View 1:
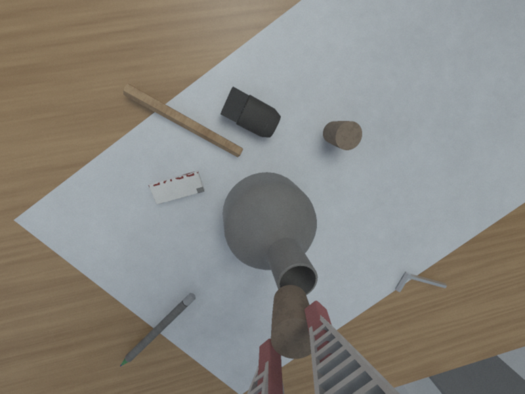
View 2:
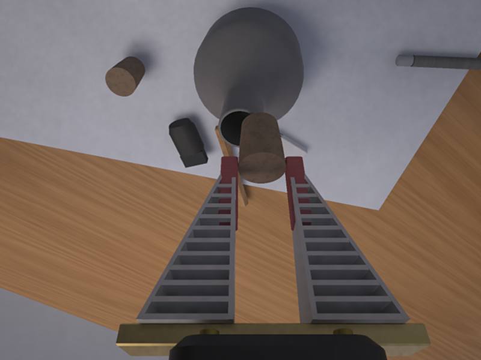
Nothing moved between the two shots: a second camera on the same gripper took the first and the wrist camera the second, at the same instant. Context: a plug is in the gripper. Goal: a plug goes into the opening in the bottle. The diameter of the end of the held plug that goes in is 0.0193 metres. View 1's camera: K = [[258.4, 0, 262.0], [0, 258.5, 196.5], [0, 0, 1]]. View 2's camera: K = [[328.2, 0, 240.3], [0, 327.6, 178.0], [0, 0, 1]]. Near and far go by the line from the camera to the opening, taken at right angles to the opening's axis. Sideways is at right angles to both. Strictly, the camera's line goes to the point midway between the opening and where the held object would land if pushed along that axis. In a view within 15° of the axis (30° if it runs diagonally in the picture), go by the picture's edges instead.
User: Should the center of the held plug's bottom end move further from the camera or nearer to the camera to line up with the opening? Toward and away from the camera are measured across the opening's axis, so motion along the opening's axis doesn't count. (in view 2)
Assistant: further

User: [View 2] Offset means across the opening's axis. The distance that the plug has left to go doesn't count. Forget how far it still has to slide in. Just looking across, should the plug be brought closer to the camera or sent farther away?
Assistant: farther away

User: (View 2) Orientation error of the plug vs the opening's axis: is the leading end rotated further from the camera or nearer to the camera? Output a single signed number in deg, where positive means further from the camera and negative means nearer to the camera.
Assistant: -12

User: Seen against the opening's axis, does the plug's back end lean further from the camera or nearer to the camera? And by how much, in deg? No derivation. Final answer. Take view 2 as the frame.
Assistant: further, 12°

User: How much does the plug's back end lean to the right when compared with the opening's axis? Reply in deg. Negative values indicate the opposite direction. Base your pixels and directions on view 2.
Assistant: 5
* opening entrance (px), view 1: [297, 281]
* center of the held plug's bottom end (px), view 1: [290, 299]
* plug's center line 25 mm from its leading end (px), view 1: [294, 336]
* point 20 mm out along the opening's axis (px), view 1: [311, 310]
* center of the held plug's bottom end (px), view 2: [259, 126]
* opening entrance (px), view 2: [240, 129]
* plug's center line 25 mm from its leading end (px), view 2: [261, 166]
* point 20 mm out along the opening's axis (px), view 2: [236, 152]
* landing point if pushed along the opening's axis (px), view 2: [259, 124]
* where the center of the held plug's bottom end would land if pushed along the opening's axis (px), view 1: [289, 296]

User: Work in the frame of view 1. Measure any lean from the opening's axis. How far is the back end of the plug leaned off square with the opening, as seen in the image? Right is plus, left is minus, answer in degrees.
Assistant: -9°

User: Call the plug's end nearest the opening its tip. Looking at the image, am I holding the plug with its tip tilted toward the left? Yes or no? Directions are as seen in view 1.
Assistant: No

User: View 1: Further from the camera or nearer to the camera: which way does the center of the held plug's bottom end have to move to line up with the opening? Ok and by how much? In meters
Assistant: nearer, 0.007 m

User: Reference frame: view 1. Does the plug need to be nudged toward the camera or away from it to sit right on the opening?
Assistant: Toward it
